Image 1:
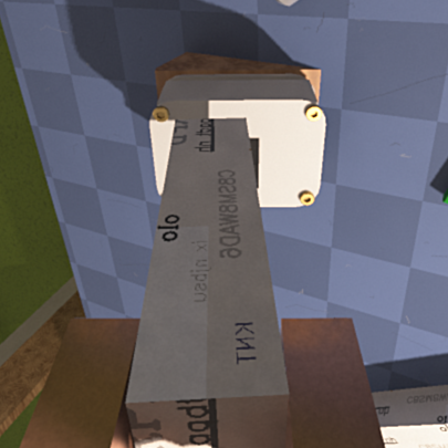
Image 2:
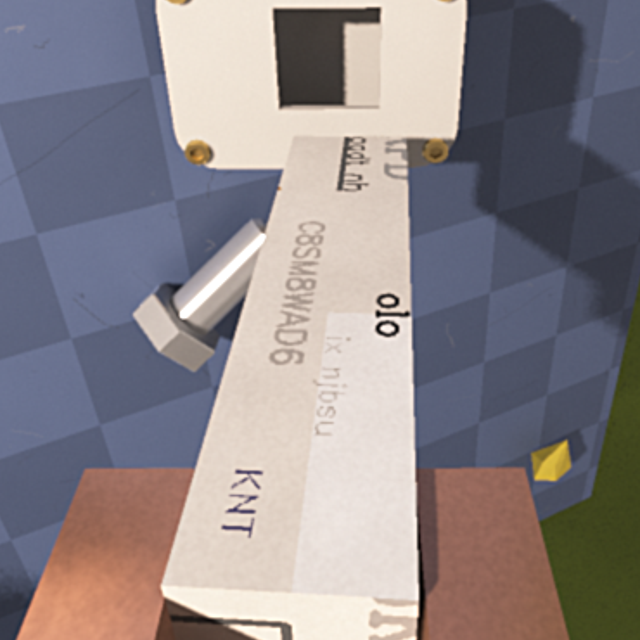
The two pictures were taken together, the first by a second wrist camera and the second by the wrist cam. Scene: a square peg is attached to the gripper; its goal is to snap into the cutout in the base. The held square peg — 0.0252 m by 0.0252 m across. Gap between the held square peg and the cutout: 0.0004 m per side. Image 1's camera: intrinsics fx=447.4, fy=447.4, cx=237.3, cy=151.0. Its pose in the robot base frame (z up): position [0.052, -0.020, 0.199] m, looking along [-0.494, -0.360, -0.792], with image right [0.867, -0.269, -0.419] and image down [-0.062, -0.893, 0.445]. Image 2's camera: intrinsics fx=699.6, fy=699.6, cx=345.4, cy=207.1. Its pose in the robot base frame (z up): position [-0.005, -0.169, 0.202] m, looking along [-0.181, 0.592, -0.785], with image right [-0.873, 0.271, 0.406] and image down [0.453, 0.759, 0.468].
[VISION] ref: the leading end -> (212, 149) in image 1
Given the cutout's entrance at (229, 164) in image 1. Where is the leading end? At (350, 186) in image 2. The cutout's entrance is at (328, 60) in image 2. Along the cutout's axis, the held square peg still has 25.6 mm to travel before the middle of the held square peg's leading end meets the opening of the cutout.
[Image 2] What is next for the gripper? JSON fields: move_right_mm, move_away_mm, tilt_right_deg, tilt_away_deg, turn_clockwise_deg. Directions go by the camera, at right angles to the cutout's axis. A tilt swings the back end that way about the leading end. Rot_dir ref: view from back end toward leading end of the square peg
{"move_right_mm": -6.5, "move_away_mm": -21.0, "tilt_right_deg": 3, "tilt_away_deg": 0, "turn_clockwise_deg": 0}
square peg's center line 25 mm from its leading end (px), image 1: (212, 187)
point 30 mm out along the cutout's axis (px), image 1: (227, 203)
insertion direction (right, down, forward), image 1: [0.01, -0.49, 0.87]
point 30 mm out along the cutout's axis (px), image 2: (323, 108)
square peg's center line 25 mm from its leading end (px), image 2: (343, 246)
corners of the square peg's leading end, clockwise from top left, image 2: (293, 135), (406, 137), (403, 232), (298, 230)
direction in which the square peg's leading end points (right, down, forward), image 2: [0.06, -0.52, 0.85]
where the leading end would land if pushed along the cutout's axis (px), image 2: (350, 138)
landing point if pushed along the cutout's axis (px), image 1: (215, 120)
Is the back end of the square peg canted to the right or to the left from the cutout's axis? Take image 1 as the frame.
right
